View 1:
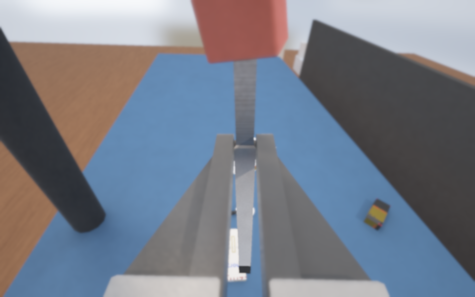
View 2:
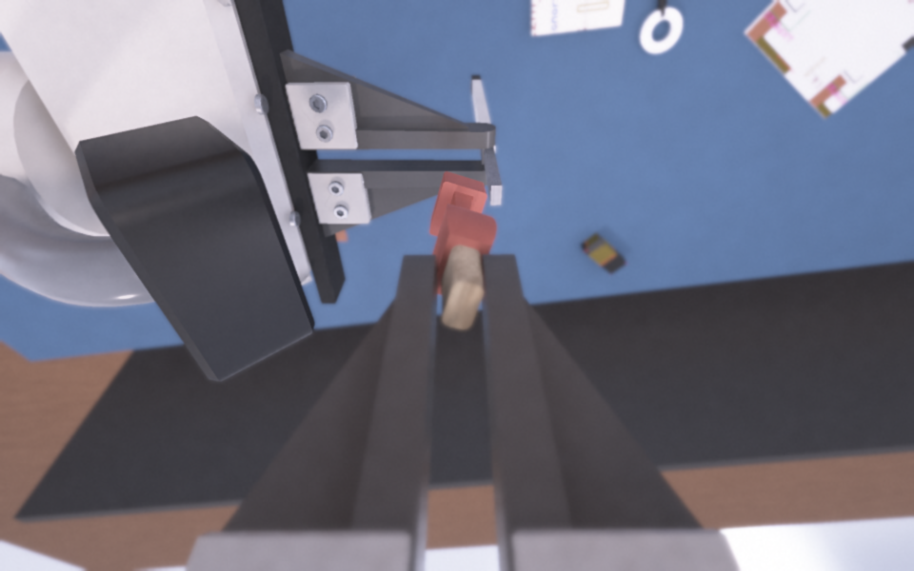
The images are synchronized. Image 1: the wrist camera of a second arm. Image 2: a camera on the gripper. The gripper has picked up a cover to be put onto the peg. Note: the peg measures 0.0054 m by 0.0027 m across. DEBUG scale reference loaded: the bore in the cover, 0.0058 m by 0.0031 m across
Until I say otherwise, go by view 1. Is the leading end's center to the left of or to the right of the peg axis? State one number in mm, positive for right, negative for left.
0.8

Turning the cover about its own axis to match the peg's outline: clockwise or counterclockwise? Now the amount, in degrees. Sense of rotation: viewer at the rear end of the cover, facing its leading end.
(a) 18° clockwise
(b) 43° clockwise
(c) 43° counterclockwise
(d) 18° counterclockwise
d

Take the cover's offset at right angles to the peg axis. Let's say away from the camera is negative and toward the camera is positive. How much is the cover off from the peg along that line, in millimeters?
+9.8 mm

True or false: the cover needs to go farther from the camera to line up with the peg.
True

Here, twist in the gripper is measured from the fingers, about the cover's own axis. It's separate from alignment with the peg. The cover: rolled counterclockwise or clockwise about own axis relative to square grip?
Clockwise

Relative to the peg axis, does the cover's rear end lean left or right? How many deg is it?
11° left

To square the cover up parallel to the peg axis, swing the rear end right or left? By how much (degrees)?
11° right
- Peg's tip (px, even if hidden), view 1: (245,45)
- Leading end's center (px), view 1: (249,51)
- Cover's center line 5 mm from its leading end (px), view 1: (244,20)
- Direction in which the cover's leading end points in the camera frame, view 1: [0.20, 0.76, 0.62]
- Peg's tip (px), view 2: (496,195)
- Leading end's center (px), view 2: (457,201)
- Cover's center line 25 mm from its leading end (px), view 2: (458,237)
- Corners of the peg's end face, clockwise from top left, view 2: (491,185), (502,185), (501,205), (490,205)
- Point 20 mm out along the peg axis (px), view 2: (503,237)
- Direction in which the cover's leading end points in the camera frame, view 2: [-0.01, -0.46, 0.89]
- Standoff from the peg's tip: 1.4 mm
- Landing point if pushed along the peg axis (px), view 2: (456,198)
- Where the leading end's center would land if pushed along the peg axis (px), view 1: (249,59)
